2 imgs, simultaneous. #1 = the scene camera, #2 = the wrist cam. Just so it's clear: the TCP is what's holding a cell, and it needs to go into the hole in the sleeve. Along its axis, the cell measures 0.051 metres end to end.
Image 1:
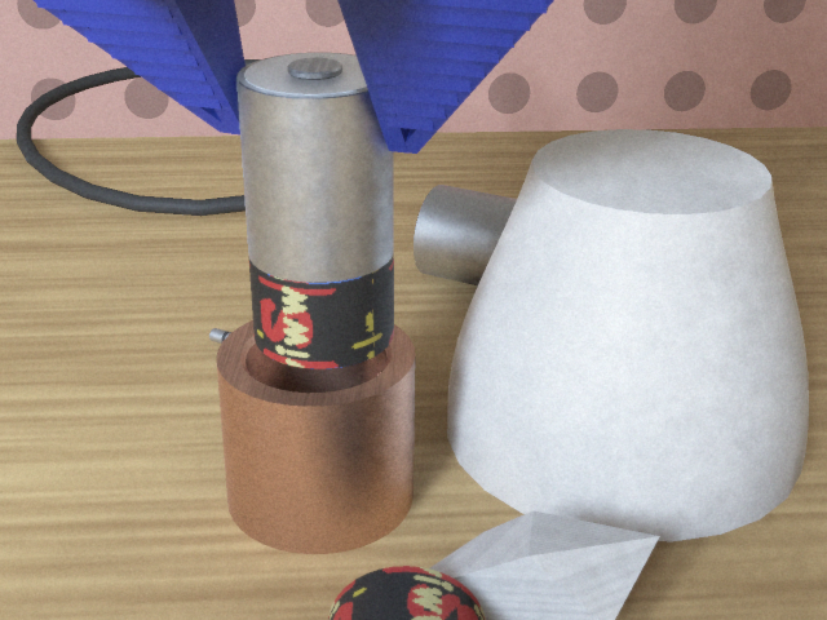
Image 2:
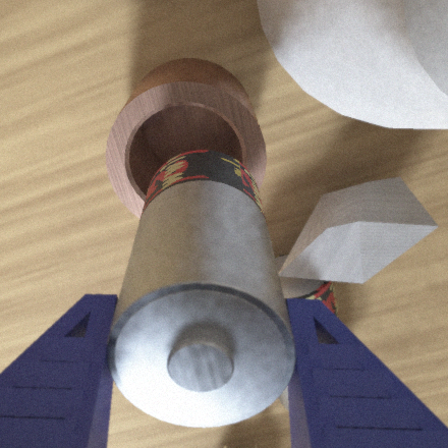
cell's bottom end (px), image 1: (324, 334)
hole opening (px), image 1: (316, 353)
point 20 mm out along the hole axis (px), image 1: (313, 260)
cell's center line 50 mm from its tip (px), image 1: (315, 72)
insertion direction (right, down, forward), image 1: [-0.01, 0.88, 0.47]
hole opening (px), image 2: (185, 162)
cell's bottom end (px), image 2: (203, 202)
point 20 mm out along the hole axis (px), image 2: (182, 197)
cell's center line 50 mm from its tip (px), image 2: (200, 361)
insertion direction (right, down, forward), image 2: [0.03, -0.42, 0.91]
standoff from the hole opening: 8.4 mm
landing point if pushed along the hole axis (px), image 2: (203, 188)
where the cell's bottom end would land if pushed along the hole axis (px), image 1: (325, 373)
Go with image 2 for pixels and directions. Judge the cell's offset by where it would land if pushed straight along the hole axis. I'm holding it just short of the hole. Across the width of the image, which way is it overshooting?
To the right.
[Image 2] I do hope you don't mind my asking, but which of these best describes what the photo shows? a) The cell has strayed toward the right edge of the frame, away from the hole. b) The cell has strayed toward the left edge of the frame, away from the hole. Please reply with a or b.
a
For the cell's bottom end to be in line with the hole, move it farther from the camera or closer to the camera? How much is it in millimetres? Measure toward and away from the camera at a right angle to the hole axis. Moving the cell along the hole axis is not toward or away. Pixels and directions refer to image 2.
closer, 6.4 mm
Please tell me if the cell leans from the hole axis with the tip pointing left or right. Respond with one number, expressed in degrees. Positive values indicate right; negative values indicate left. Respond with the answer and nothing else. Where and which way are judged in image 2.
0
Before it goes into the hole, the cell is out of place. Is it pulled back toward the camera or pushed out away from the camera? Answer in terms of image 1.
Pulled back
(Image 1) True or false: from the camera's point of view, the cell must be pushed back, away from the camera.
True
